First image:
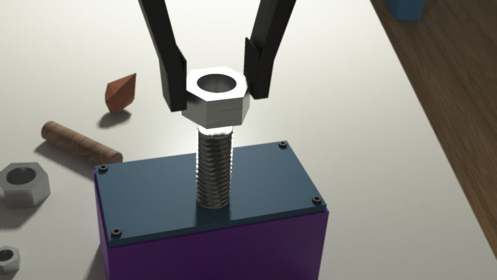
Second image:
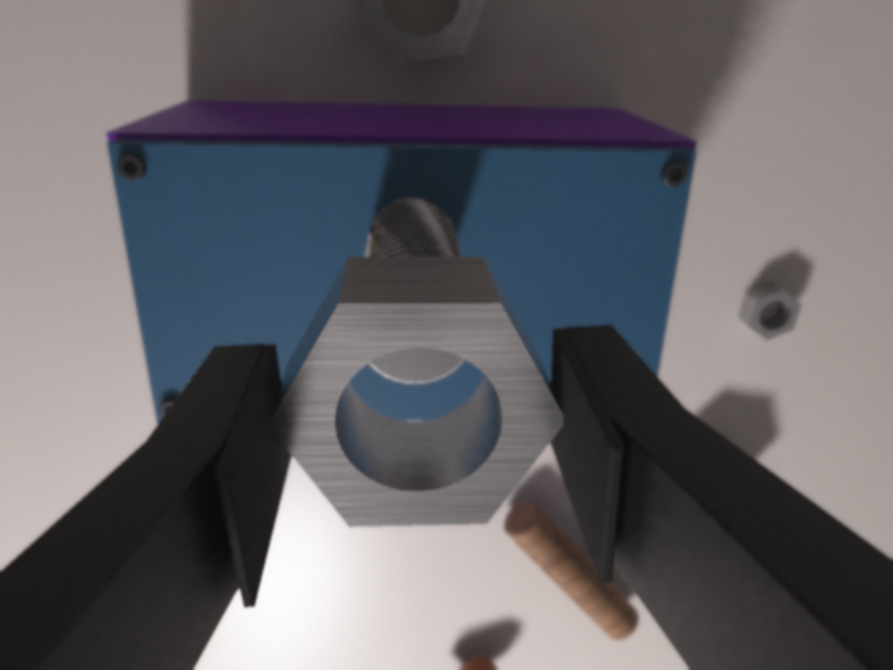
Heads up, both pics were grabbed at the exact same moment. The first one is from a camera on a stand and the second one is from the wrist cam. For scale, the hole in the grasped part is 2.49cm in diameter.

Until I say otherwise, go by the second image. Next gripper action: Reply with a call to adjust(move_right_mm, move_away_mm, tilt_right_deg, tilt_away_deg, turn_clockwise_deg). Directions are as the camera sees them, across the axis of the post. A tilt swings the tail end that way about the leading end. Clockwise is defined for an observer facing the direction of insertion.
adjust(0.2, -0.2, 0, 0, 0)
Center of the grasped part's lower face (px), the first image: (216,111)
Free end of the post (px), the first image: (215,127)
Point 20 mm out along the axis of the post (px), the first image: (216,100)
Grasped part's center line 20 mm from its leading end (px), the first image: (216,83)
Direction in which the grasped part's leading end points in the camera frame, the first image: [-0.05, 0.83, 0.56]
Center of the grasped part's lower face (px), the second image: (416,360)
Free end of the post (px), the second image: (416,332)
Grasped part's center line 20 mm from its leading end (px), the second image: (419,421)
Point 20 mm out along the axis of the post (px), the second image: (418,382)
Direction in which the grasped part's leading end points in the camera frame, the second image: [-0.06, -0.42, 0.91]
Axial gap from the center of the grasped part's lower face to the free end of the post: 11.7 mm
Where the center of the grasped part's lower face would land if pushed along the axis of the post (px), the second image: (414,333)
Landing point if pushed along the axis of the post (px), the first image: (215,126)
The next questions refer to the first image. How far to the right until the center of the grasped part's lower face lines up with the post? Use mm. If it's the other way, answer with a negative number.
-0.1
